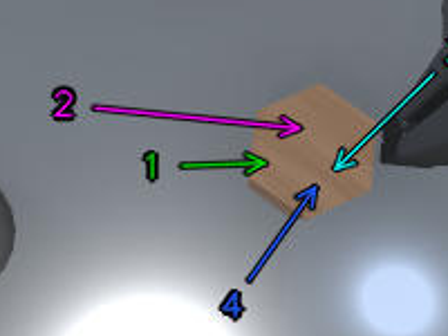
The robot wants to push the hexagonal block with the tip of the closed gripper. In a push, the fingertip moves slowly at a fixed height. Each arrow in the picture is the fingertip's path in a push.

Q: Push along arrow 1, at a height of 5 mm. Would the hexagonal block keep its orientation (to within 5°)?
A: Yes.
